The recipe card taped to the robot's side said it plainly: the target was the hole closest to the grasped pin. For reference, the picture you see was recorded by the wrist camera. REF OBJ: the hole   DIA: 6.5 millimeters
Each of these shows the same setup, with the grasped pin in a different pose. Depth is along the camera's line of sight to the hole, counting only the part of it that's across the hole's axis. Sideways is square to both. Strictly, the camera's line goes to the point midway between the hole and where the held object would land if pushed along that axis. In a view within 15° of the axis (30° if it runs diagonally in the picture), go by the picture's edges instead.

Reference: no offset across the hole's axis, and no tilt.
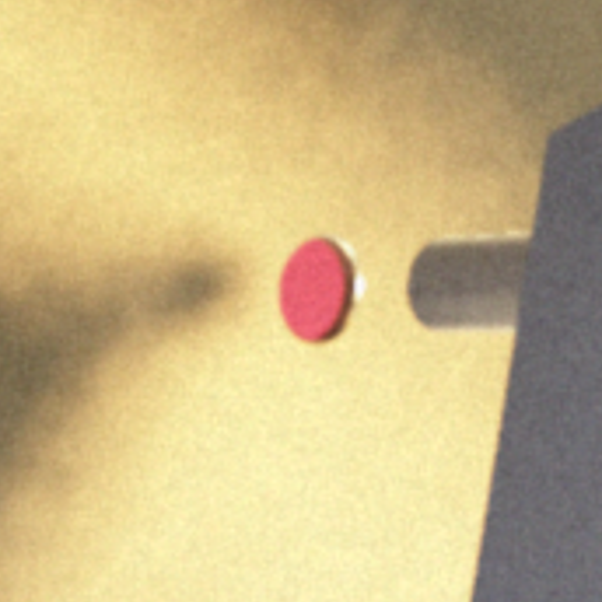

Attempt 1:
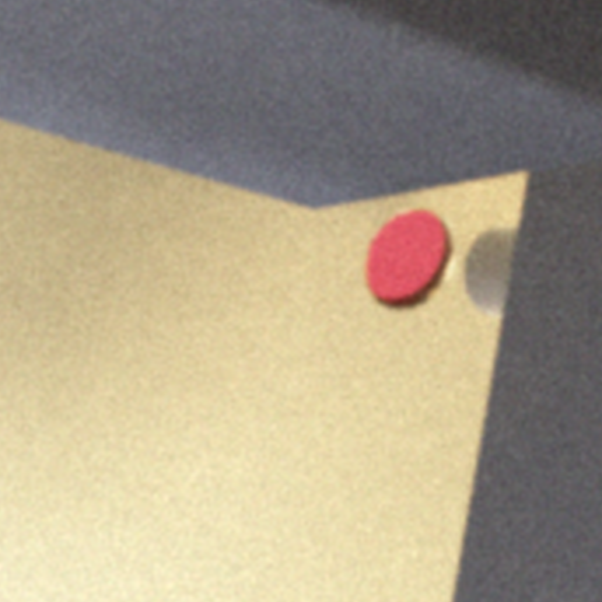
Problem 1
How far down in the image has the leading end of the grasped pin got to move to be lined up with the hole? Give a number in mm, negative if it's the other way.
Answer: 2.8

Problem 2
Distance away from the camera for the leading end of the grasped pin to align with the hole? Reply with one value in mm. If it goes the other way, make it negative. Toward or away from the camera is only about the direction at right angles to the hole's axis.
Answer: -0.1
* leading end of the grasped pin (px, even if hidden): [495, 270]
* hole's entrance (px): [411, 258]

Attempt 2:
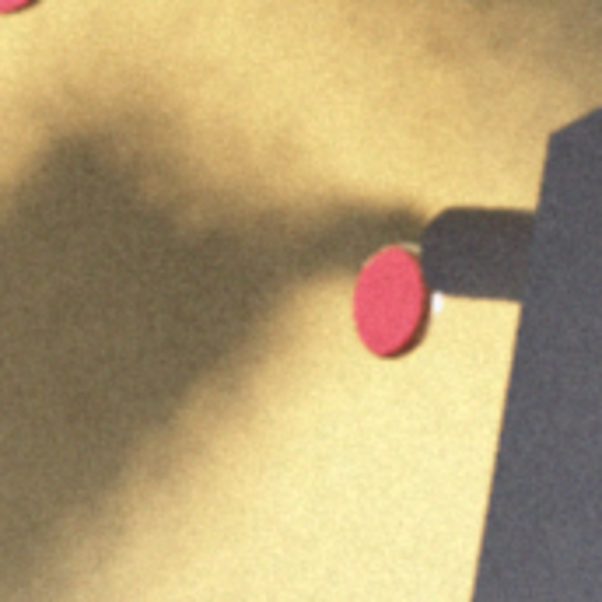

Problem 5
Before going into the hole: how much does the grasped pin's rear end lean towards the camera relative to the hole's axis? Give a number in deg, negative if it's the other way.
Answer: 0

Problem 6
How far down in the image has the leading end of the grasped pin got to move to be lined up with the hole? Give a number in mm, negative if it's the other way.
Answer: 3.2

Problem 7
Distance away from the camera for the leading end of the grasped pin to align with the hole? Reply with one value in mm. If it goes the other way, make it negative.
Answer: -1.8
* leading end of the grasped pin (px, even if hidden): [449, 250]
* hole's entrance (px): [396, 301]

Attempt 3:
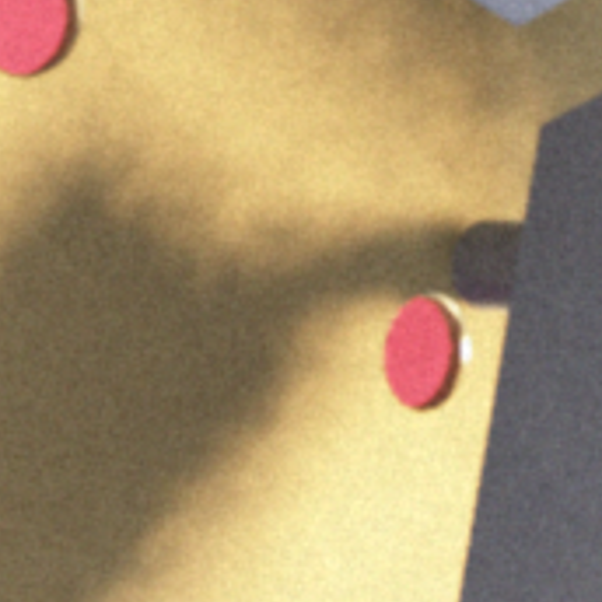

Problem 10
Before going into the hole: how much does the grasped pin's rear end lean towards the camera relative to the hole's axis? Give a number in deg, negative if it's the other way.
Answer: 6

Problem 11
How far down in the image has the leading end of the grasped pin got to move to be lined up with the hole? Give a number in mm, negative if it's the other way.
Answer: 5.1

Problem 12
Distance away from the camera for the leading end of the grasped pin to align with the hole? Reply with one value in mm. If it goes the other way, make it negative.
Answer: -3.4
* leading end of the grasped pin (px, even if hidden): [482, 264]
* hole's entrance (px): [426, 352]

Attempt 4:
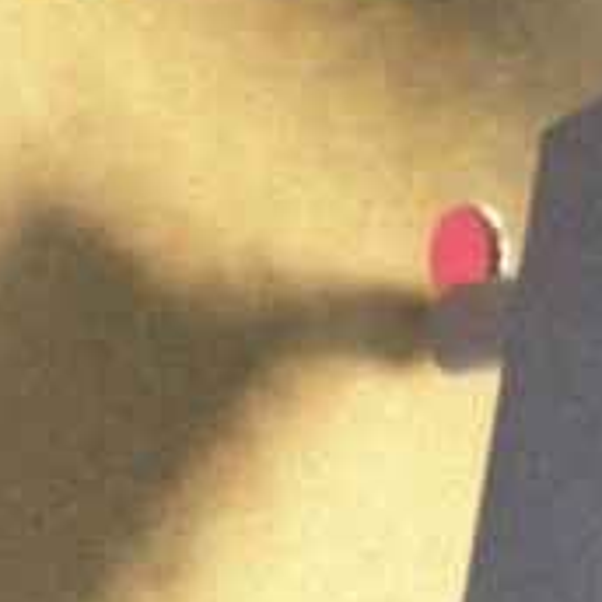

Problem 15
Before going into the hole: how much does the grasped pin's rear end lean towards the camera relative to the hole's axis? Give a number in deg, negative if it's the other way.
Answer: 3

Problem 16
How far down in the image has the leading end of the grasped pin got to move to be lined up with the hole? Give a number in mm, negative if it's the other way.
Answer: -4.4

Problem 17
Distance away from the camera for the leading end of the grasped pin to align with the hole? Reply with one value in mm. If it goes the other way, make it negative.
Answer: 3.0
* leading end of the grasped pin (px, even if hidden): [455, 332]
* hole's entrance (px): [469, 257]

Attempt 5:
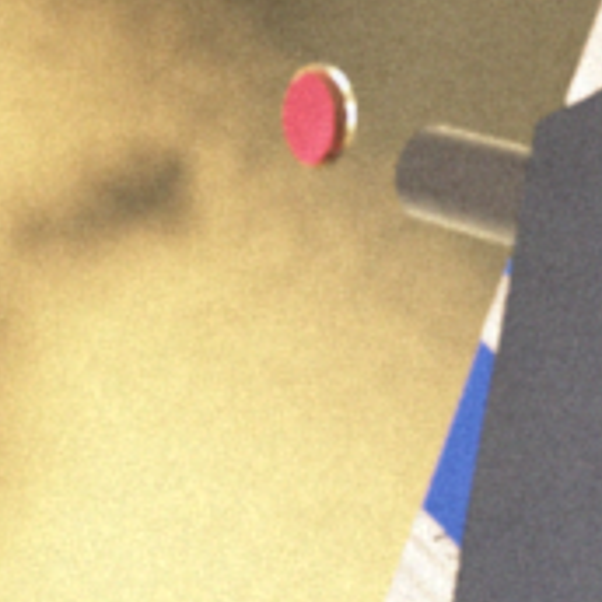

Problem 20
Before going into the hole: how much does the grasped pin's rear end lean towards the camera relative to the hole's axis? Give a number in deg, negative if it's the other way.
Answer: 10

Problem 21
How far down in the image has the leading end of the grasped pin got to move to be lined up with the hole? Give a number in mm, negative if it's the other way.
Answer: -4.2

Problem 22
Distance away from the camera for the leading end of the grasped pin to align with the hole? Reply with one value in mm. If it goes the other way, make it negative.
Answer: 3.5
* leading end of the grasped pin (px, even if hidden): [423, 169]
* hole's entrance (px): [319, 116]

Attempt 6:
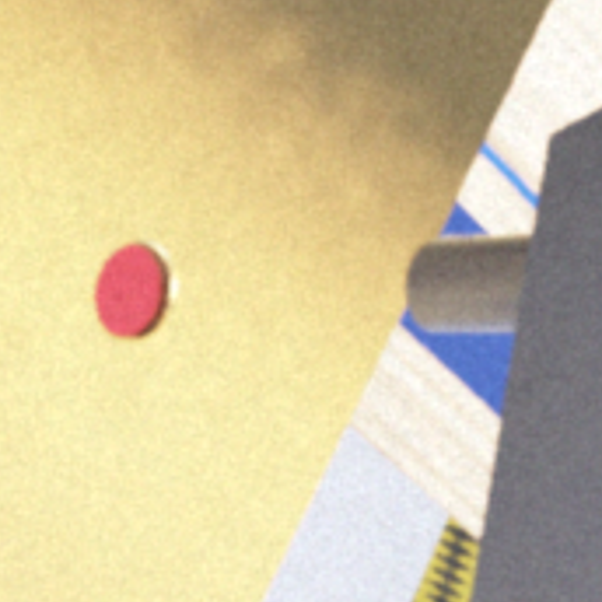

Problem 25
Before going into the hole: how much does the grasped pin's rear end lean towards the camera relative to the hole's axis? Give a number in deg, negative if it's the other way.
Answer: 0

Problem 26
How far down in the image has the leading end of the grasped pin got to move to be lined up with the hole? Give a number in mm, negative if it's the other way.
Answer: -0.4

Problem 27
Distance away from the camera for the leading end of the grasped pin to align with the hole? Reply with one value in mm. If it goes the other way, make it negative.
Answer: 0.1
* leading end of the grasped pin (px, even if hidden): [433, 284]
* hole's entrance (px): [135, 290]

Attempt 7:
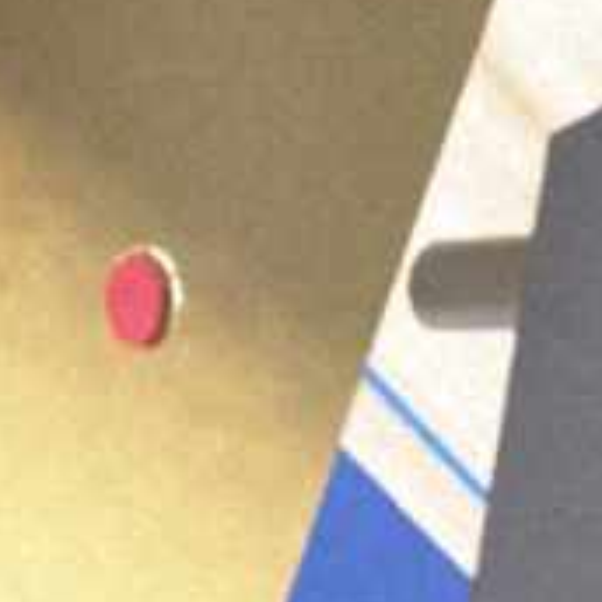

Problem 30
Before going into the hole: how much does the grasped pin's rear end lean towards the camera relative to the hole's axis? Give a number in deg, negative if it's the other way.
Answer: 11

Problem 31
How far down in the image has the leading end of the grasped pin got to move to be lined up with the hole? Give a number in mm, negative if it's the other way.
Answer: -2.9

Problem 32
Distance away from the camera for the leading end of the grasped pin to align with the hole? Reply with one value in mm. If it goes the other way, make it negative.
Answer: 2.7
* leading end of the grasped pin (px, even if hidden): [435, 284]
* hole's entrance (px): [143, 298]
